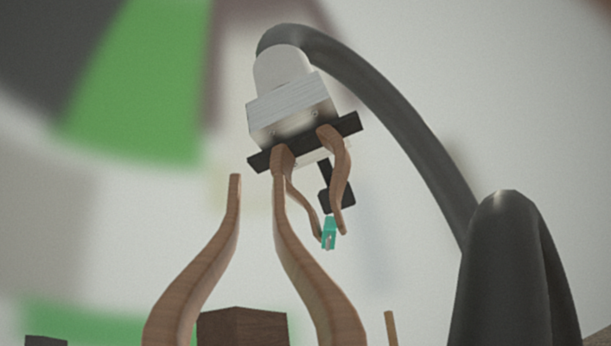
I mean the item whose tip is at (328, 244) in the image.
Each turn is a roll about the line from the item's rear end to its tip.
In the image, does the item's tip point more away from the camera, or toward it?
toward
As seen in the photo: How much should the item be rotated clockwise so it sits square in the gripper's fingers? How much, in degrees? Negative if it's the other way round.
-27
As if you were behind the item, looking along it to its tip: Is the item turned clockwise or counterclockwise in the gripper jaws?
counterclockwise
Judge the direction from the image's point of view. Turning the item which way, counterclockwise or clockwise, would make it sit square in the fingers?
counterclockwise
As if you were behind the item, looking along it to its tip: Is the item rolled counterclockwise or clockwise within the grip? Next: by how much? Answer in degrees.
counterclockwise, 27 degrees
